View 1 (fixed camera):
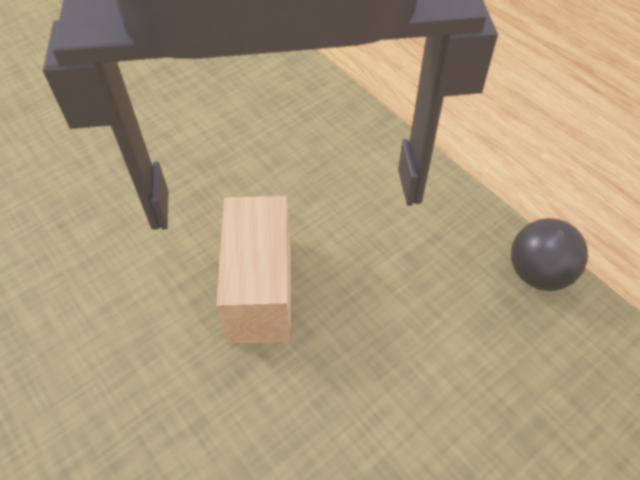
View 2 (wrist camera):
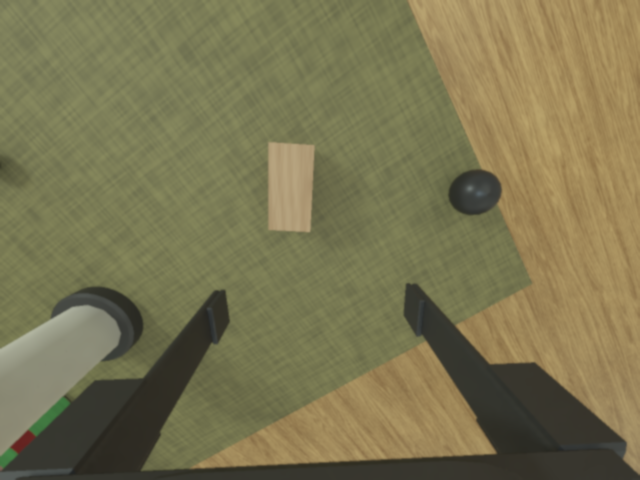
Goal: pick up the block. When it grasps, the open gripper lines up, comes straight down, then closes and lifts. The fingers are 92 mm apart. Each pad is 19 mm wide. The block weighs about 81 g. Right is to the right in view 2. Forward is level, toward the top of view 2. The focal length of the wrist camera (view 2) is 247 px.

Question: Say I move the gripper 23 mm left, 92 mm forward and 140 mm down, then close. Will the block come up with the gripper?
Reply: Yes.
